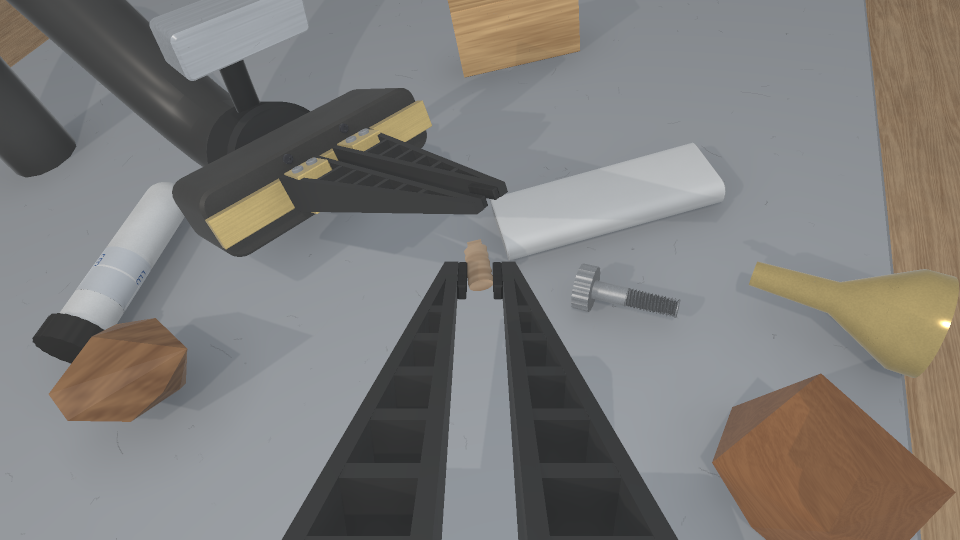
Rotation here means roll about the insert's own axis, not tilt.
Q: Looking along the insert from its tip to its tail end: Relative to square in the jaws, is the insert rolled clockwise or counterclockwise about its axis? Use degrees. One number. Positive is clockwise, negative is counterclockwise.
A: 13
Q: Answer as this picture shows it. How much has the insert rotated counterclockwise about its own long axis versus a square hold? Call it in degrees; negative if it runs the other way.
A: 13
